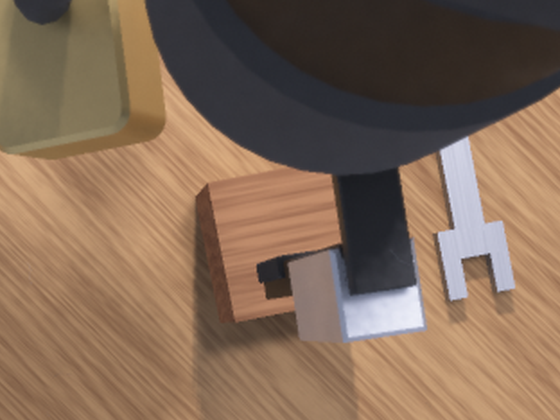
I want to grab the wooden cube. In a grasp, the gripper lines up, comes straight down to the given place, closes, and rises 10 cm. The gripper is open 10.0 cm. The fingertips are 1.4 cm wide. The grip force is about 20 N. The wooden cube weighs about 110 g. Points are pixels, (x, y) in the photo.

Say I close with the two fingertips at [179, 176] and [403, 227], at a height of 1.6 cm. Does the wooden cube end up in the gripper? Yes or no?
Yes
